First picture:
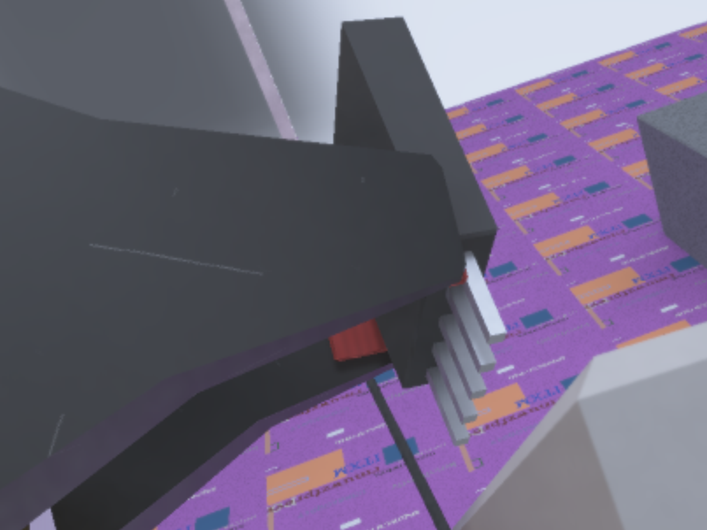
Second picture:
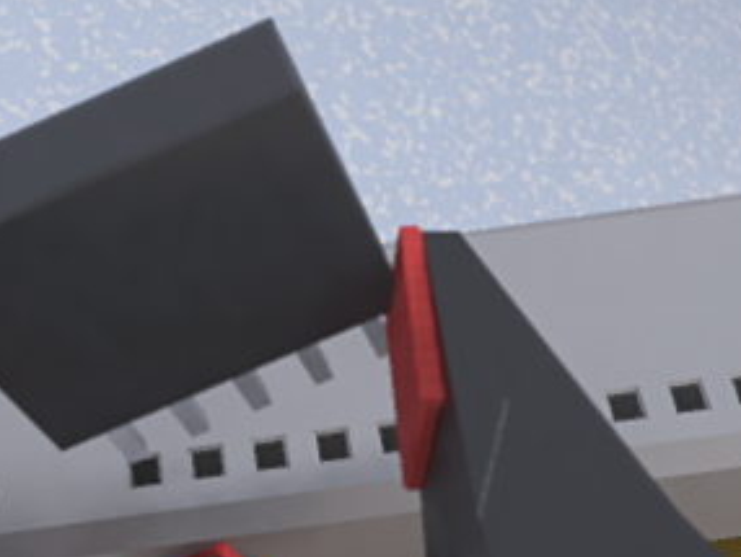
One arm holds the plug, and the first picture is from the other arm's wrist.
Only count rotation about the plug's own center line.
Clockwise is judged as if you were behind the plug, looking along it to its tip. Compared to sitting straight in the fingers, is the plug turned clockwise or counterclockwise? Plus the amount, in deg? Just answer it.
Counterclockwise, 15 deg
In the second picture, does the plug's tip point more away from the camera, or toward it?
Away
